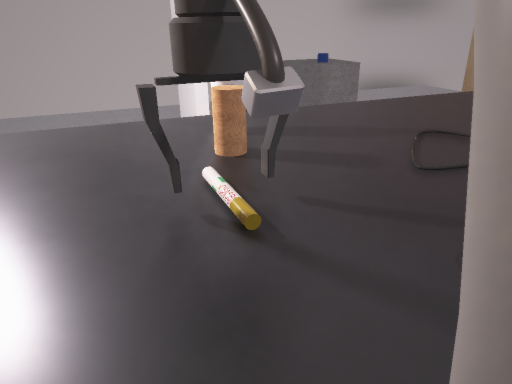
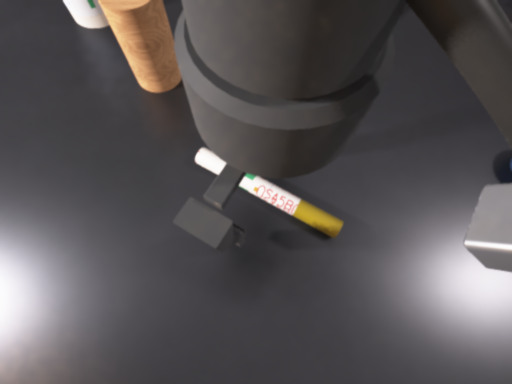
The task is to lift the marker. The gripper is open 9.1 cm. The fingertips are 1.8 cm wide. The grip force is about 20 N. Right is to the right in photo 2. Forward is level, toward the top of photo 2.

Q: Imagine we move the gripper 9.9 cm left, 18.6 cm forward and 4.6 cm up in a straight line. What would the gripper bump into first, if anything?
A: The cylinder
